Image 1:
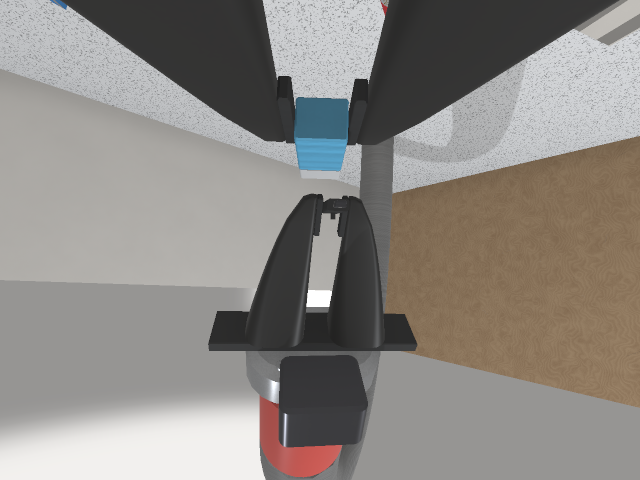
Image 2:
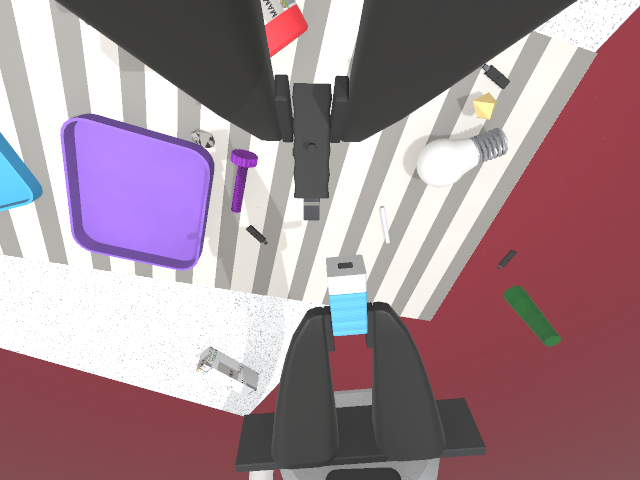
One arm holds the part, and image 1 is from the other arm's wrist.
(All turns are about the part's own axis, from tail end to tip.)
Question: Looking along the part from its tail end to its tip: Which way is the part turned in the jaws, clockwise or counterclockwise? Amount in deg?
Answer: 0 deg
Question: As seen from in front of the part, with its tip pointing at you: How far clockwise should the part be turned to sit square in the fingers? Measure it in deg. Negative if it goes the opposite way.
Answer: 0
